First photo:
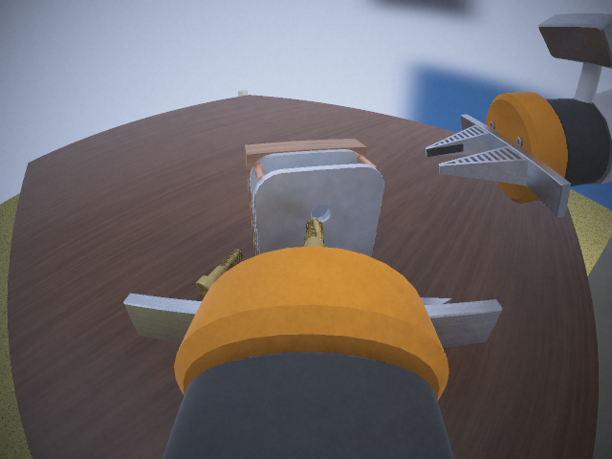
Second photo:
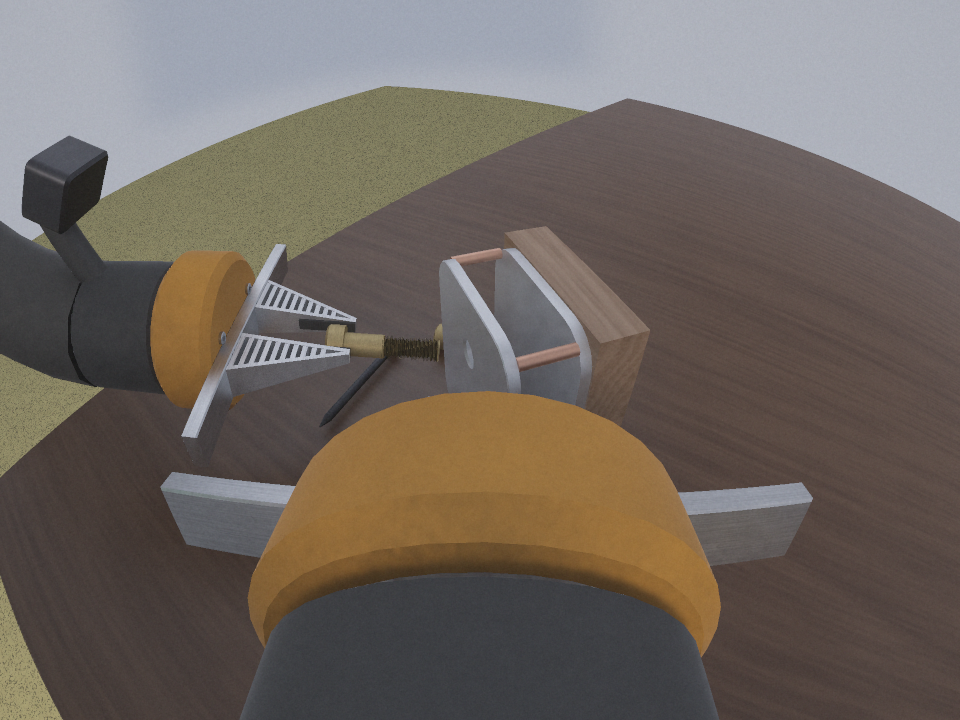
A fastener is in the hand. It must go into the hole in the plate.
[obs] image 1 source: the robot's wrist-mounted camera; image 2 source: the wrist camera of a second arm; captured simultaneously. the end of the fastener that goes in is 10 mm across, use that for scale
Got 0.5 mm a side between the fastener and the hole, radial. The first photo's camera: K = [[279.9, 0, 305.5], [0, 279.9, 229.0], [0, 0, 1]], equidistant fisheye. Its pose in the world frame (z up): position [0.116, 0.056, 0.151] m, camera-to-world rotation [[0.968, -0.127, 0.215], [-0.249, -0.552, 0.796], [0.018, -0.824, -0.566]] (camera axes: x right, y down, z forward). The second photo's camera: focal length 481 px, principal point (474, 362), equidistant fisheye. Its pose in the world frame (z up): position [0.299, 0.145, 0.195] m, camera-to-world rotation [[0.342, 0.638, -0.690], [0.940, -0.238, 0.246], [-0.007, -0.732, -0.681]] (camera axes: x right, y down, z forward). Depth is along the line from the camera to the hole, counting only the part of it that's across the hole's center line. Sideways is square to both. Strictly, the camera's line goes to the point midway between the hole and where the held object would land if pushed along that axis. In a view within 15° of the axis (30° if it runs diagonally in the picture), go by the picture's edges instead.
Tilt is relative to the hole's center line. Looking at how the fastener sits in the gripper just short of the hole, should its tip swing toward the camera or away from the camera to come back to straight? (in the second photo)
Its tip should swing 6° away from the camera.
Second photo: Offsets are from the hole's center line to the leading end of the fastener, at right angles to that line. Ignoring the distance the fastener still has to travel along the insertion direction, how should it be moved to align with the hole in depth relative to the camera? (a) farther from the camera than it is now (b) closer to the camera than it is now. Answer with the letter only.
b
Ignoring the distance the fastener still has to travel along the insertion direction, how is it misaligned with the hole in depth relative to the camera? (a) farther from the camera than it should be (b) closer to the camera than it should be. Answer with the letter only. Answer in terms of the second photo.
a
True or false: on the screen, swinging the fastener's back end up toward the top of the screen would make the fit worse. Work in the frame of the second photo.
True
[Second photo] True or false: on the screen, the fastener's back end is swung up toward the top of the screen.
True
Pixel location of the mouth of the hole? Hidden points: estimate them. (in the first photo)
(321, 213)
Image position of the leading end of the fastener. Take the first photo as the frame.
(314, 226)
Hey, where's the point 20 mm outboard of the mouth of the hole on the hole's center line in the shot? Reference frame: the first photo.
(331, 232)
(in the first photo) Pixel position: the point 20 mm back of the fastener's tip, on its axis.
(314, 242)
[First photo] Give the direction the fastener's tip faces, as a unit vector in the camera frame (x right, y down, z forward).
[0.03, -0.43, 0.90]
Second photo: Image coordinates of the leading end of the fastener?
(438, 350)
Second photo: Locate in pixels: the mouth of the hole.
(468, 353)
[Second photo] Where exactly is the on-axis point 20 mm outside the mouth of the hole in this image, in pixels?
(420, 365)
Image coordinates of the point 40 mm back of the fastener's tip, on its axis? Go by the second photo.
(342, 343)
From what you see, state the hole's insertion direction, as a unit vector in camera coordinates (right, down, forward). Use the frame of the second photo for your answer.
[0.94, -0.24, 0.25]
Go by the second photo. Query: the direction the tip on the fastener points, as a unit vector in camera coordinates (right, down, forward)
[0.99, 0.07, 0.15]
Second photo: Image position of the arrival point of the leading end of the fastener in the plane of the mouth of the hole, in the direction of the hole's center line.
(462, 344)
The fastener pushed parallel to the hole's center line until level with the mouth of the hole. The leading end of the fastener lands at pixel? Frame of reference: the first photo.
(309, 216)
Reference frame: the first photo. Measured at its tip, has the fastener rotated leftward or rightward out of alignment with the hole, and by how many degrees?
Rightward, 11°
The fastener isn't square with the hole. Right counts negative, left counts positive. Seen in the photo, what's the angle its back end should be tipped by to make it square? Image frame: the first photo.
-11°
